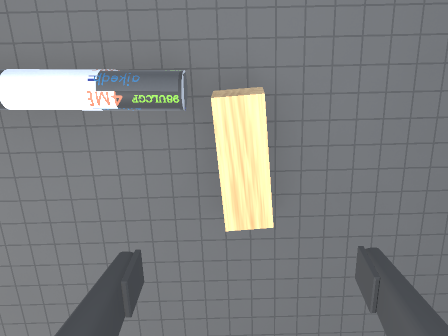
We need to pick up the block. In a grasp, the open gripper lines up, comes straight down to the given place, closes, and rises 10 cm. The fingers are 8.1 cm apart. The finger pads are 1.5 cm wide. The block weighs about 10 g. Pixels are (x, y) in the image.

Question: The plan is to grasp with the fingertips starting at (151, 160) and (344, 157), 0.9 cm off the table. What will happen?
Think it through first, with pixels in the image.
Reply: Way in: clear.
The fingers overlap it by 0.6 cm from their tips.
Width at the pads: 2.1 cm
Once gripped, the pads press on it head-on.
Weight: about 10 g
Center of mass: (243, 160), 0.1 cm horizontally from the middle of where it's gripped
The pads can hold that.
Answer: It's held firmly, and lifts cleanly.
